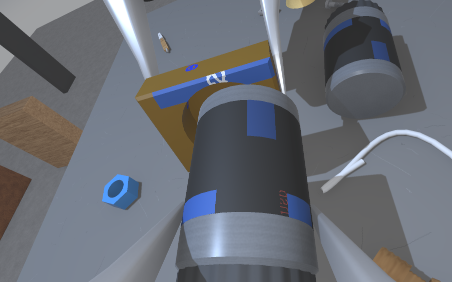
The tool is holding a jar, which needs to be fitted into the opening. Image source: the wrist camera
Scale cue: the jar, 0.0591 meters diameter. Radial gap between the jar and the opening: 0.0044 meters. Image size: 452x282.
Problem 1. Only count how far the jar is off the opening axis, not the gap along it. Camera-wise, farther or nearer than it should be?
Nearer
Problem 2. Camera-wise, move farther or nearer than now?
Farther
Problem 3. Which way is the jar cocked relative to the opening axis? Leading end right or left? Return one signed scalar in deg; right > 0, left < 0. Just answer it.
-1
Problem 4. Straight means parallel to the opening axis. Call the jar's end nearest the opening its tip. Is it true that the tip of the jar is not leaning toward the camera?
No
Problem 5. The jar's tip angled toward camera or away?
toward
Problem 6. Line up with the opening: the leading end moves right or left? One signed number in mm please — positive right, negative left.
-11
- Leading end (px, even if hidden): (248, 118)
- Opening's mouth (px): (231, 125)
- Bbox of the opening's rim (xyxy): [182, 82, 280, 158]
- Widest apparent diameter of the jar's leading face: 92 px
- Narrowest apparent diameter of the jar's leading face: 59 px
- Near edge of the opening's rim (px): (232, 82)
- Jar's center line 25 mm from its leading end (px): (247, 153)
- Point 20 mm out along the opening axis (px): (229, 145)
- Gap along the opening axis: 15 mm
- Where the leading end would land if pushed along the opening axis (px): (248, 104)
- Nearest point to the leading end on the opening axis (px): (229, 139)
